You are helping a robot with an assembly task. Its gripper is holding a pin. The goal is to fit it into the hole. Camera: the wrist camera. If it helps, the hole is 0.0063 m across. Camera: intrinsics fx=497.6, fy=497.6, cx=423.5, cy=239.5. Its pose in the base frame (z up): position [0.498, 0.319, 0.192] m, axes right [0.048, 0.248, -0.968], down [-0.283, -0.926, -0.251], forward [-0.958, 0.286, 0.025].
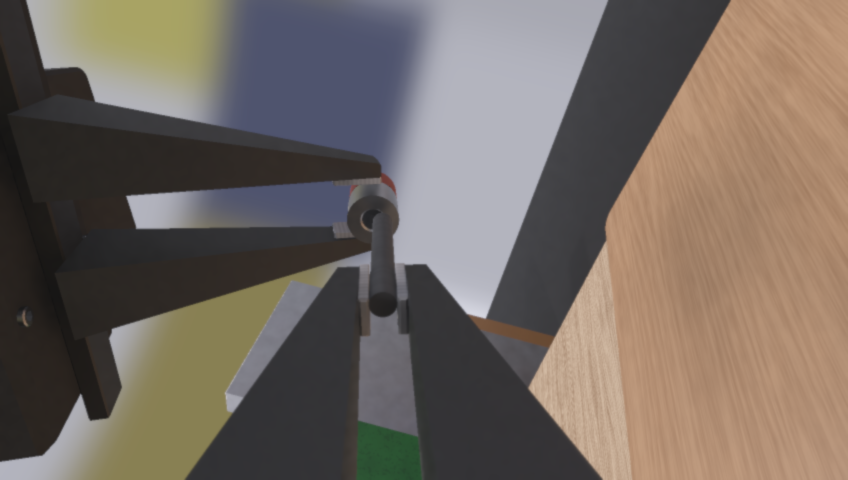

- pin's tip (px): (382, 222)
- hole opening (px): (373, 220)
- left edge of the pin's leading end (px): (372, 222)
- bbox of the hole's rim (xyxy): [362, 209, 384, 230]
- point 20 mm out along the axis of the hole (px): (373, 250)
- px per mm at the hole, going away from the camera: 3.2
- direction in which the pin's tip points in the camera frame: [-0.08, -0.35, 0.93]
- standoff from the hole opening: 6.0 mm
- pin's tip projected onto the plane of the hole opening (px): (382, 213)

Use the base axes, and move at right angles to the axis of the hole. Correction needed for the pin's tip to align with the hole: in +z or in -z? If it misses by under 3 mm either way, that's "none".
none

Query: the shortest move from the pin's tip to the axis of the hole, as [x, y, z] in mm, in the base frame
[-1.2, -2.1, 2.1]

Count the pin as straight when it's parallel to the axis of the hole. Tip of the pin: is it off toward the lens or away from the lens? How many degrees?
Away from the lens, 4°

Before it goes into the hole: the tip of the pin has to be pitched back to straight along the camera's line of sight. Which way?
Toward the lens

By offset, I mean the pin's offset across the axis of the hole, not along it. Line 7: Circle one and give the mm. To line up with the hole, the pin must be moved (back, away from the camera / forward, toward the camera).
Back, away from the camera, 1.9 mm

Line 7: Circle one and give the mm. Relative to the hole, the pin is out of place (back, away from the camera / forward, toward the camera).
Forward, toward the camera, 1.9 mm

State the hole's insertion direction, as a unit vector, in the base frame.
[-0.75, 0.62, 0.22]
